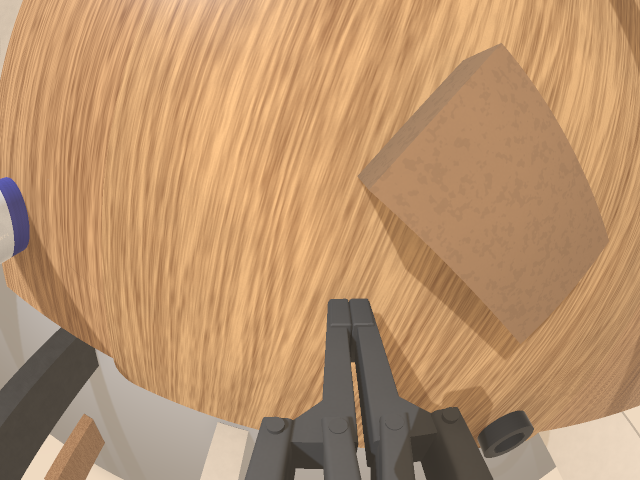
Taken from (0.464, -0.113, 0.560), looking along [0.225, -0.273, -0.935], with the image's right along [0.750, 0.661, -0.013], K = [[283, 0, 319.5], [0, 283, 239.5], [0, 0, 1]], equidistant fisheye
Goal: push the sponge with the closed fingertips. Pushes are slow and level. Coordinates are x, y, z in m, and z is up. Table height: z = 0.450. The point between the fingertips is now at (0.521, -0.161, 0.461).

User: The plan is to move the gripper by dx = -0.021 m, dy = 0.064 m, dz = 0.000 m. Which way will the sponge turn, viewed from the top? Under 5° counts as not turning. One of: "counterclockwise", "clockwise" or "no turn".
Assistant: clockwise
